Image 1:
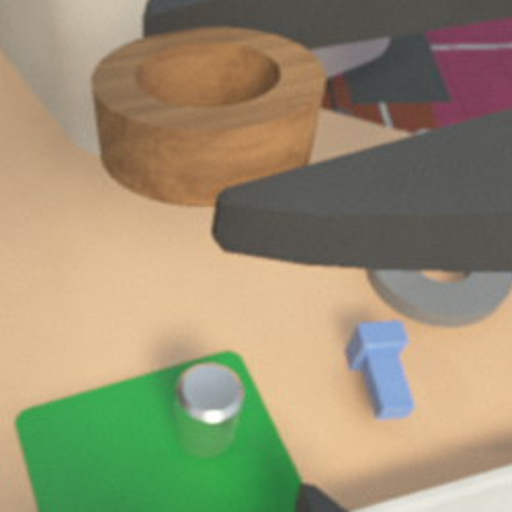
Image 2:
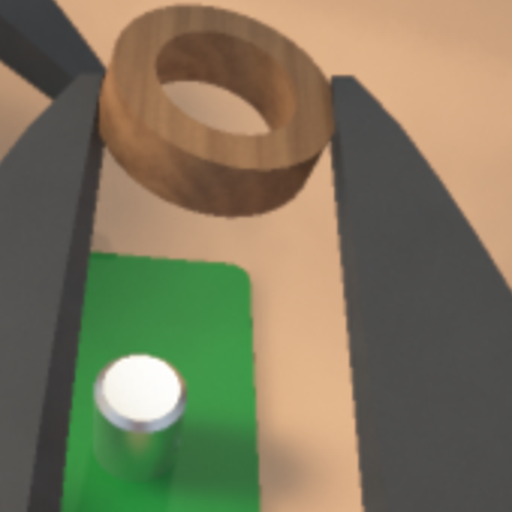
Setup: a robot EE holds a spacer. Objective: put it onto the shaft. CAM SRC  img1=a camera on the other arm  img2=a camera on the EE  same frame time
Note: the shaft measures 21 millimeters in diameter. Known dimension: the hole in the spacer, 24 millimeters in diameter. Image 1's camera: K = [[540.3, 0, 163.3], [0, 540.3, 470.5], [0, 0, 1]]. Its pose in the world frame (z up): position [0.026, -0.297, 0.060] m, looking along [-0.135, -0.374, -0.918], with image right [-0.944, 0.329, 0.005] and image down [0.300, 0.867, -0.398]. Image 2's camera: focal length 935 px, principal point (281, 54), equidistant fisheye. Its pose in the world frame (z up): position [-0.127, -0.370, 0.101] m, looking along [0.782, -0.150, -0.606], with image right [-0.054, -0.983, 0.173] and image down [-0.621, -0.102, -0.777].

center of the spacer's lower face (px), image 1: (204, 148)
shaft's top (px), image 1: (210, 388)
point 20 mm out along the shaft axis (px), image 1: (216, 348)
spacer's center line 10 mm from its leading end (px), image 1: (206, 85)
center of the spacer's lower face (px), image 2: (206, 130)
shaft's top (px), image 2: (141, 387)
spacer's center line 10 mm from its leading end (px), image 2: (224, 88)
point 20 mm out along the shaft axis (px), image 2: (147, 338)
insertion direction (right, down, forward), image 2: [-0.17, 0.78, 0.61]
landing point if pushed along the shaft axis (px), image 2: (168, 369)
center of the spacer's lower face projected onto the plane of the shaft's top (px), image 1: (186, 377)
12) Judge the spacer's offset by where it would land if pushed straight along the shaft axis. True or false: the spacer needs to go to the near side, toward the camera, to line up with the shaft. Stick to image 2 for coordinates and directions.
True
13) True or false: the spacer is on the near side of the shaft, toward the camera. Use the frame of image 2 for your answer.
False
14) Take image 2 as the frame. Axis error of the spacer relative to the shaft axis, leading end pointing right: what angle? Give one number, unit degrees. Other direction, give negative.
-10
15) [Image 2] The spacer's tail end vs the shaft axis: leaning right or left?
right
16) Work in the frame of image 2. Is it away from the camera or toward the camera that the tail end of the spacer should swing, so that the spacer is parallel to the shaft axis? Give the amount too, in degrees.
0°
